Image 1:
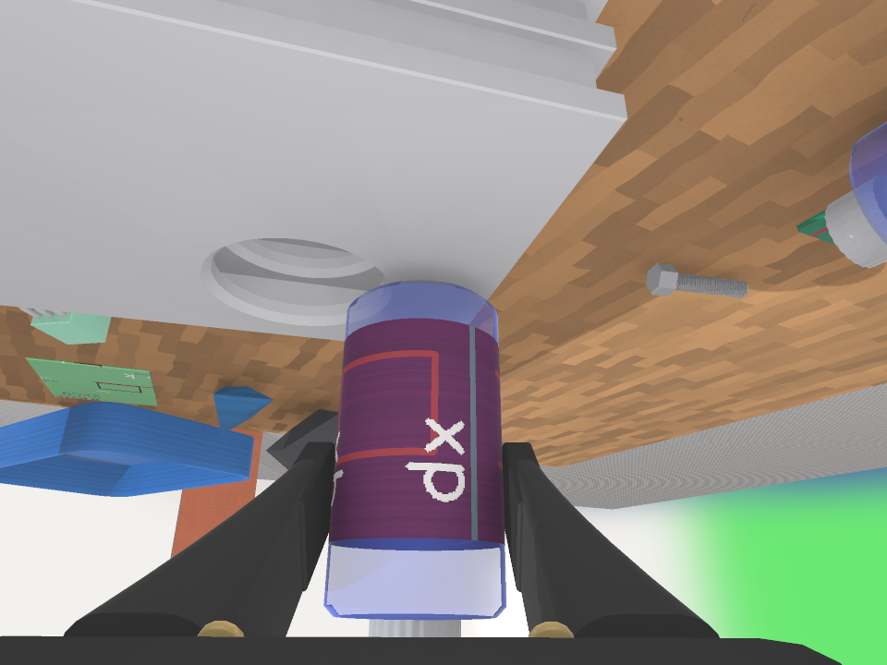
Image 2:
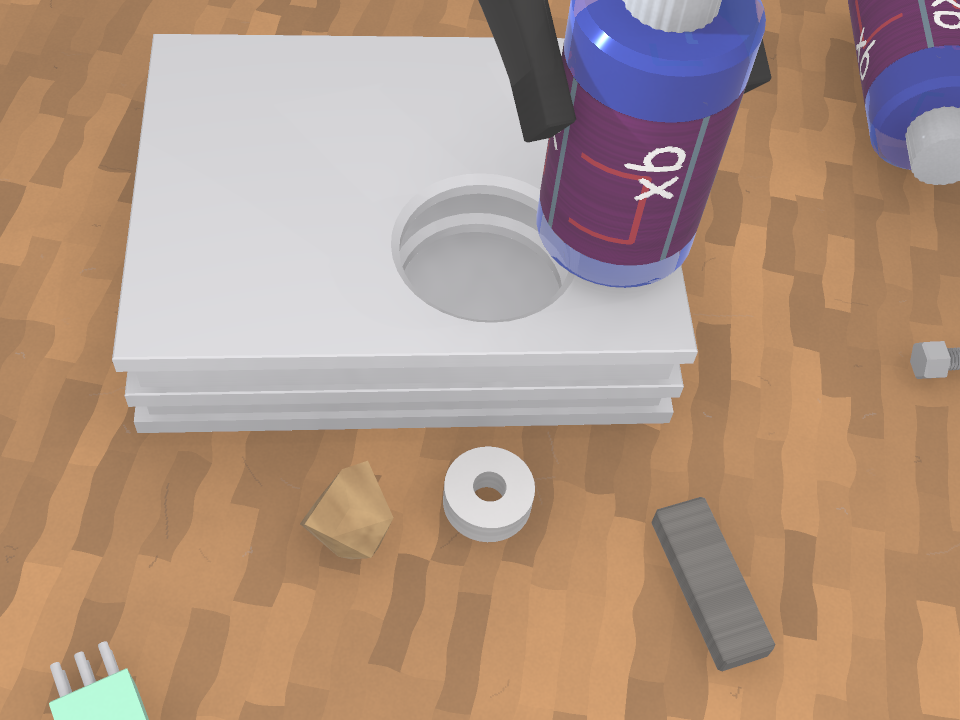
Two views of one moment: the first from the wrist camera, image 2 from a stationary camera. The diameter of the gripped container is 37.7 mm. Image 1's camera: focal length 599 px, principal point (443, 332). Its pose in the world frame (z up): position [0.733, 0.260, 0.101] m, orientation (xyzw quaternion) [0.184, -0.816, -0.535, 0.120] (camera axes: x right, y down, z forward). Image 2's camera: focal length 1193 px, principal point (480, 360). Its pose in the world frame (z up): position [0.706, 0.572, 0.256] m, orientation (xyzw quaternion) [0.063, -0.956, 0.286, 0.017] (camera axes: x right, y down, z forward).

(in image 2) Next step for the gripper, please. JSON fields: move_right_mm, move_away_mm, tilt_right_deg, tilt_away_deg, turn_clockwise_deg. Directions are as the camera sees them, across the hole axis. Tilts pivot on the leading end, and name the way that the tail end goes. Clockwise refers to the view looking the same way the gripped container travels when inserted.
{"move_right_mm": -29.4, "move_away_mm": -9.0, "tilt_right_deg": 0, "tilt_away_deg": 0, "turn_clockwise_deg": 0}

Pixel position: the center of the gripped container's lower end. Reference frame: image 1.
(422, 312)

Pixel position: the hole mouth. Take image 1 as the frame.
(299, 288)

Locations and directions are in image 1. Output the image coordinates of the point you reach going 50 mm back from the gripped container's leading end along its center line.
(417, 518)

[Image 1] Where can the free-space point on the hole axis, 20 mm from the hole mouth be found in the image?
(290, 365)

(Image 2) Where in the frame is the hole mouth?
(485, 244)

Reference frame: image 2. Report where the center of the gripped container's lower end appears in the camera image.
(613, 229)

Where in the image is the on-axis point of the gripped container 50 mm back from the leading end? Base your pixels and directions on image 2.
(652, 74)

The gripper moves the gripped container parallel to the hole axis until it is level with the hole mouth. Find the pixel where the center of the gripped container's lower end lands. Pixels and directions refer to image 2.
(611, 238)

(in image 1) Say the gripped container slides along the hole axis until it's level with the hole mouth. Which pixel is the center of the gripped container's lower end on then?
(422, 300)

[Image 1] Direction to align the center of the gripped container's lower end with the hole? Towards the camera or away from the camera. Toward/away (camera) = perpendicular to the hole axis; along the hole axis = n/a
towards
